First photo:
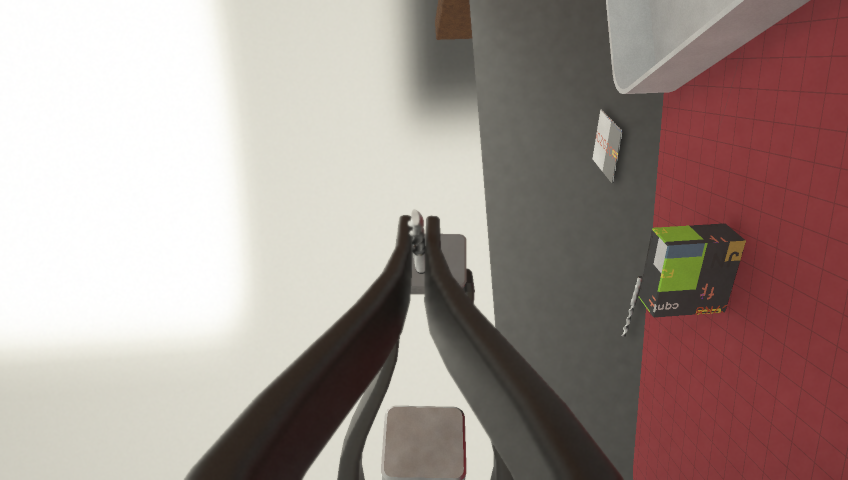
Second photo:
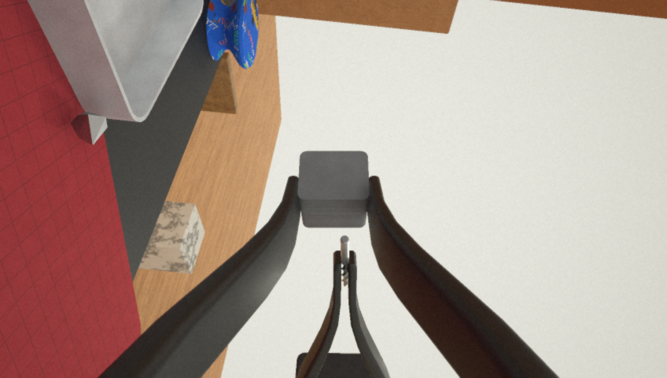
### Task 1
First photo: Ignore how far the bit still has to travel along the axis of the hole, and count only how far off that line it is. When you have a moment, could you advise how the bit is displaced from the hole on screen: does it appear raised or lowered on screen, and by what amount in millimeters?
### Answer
Lowered, 3 mm
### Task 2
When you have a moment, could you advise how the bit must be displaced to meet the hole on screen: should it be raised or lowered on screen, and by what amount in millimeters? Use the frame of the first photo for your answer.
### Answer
Raised, 3 mm
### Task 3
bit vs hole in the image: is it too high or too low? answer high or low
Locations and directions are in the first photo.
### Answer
low
